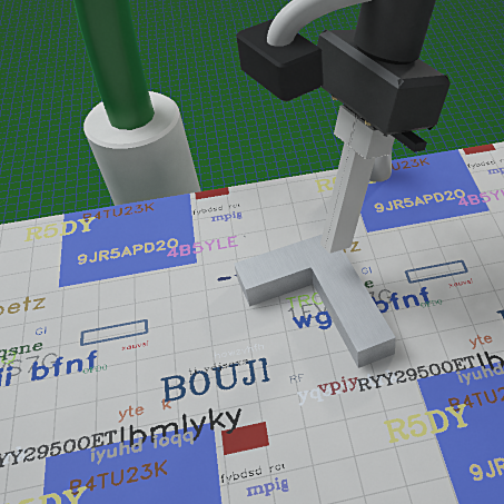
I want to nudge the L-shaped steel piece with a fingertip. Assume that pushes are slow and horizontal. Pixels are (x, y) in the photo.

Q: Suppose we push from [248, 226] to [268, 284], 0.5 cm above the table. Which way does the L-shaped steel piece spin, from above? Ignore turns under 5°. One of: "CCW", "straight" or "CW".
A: CCW
